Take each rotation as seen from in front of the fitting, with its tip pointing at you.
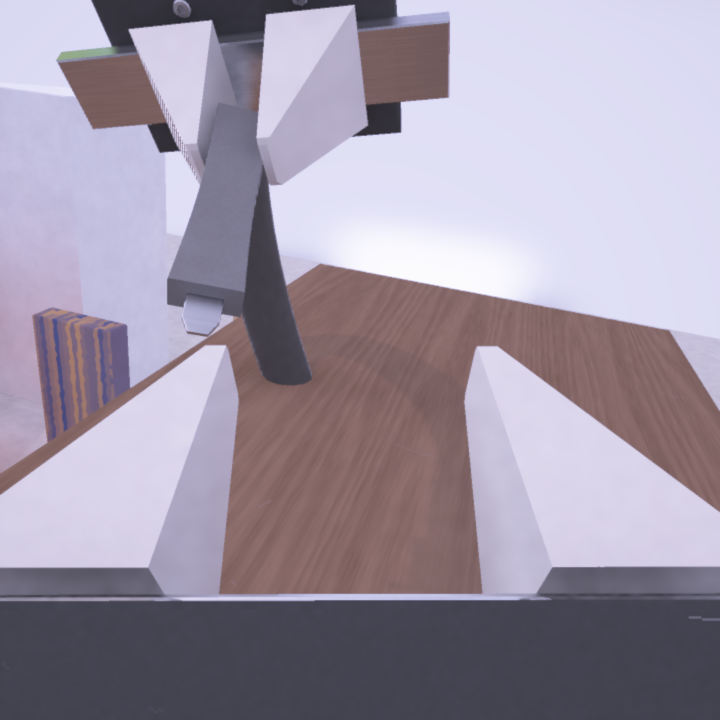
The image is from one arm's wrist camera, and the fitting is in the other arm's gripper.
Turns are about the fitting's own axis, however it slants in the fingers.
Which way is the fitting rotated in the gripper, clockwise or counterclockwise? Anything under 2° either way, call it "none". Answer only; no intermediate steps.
Clockwise

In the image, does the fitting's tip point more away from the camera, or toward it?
Toward

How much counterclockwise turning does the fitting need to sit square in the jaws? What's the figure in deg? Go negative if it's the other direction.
21
